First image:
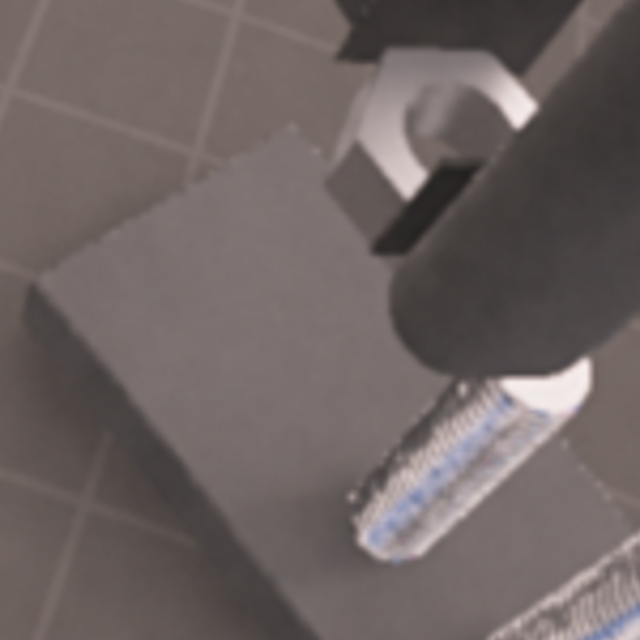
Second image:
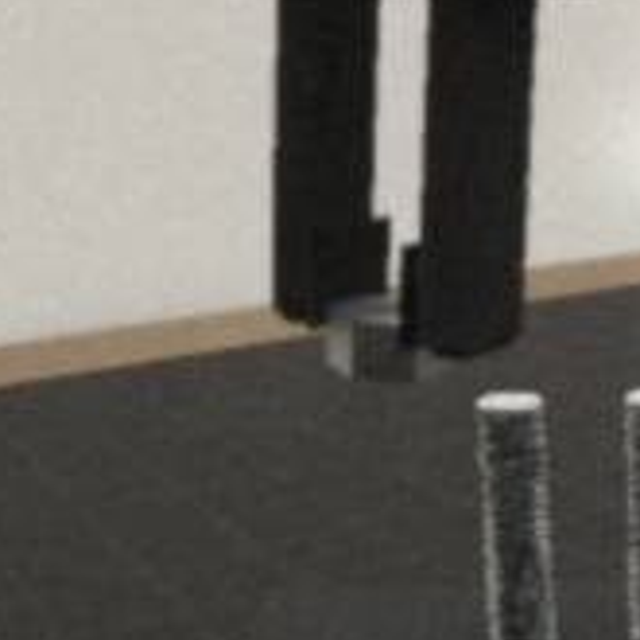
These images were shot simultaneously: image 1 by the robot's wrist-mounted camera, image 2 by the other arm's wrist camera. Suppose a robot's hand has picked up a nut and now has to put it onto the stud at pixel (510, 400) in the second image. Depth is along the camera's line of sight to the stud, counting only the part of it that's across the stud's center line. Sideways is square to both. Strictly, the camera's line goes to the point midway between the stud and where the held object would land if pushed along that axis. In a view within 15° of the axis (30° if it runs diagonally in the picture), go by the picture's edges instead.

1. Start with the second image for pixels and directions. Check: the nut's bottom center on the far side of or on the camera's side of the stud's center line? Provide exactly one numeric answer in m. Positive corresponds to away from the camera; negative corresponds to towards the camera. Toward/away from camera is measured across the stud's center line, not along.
-0.001

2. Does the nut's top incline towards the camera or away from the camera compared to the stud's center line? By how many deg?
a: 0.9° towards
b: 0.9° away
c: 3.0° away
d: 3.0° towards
d

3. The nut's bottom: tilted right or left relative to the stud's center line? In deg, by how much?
4.6° left

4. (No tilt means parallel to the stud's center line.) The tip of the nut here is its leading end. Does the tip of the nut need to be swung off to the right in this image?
Yes.

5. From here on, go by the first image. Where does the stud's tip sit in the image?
(543, 361)

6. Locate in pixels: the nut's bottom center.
(423, 187)

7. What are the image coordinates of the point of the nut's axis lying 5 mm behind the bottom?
(446, 159)

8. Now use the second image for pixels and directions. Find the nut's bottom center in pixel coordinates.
(391, 367)

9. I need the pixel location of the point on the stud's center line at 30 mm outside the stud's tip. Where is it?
(500, 193)

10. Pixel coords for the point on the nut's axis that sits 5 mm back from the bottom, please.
(391, 333)

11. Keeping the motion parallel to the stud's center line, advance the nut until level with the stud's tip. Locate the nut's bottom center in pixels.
(394, 408)

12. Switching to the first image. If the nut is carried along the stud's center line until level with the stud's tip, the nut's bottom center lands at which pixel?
(398, 226)
